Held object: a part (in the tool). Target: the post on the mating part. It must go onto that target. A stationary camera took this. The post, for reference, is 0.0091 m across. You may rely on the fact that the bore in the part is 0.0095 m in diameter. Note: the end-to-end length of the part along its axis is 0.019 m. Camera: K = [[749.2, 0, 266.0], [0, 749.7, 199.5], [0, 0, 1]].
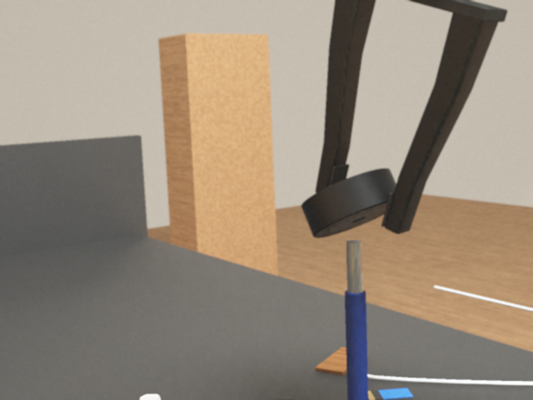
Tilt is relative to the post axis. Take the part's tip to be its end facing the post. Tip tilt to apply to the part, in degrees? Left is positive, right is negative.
+21°
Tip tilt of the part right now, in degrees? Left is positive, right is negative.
-21°
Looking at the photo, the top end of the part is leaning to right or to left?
left
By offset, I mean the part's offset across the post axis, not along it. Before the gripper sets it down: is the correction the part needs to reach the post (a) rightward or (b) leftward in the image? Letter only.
b
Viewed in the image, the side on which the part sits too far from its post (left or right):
Right
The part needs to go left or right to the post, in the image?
Left
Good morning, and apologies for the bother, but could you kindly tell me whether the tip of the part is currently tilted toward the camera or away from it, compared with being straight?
Toward
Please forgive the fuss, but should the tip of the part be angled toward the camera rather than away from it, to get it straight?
No
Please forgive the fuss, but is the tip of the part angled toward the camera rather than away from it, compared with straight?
Yes
